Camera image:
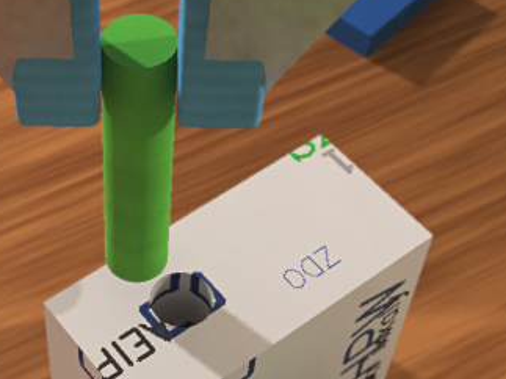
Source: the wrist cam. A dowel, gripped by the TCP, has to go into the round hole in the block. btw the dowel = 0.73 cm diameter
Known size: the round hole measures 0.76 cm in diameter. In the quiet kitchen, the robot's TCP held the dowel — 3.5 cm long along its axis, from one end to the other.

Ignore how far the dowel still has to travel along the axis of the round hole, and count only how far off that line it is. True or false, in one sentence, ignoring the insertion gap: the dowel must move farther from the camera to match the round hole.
False, it must not move farther from the camera.
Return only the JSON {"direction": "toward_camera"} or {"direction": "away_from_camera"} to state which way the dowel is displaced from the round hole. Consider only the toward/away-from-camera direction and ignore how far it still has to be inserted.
{"direction": "away_from_camera"}
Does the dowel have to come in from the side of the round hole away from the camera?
Yes
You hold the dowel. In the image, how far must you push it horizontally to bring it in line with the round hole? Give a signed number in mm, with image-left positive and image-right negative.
-5 mm
